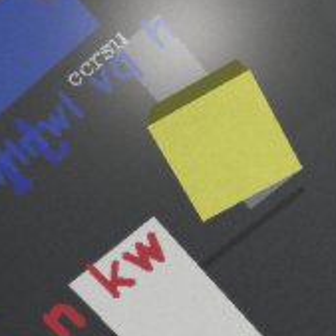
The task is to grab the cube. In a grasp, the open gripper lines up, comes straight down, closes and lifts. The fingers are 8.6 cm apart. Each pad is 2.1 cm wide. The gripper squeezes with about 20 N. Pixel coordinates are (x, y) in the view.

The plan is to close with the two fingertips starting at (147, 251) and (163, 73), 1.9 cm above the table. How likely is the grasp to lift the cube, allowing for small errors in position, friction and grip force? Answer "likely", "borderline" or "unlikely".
unlikely
